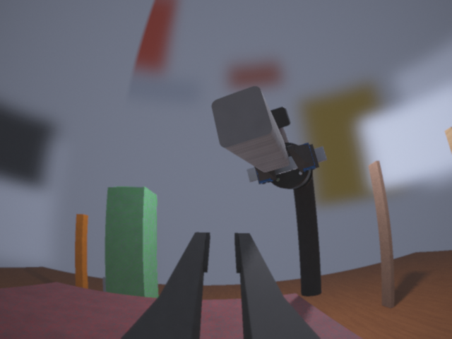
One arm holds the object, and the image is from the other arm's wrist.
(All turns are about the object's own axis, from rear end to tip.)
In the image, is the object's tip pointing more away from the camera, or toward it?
Toward
